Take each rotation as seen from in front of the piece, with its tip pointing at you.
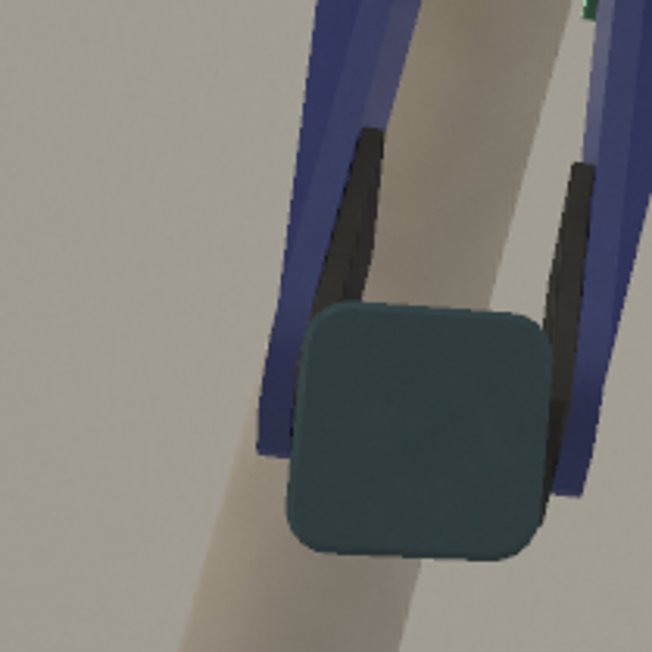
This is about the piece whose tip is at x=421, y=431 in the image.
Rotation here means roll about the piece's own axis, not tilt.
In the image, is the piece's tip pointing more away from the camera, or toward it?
Toward
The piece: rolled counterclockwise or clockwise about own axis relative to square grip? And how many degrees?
Counterclockwise, 4°
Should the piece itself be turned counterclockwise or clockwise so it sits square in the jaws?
Clockwise
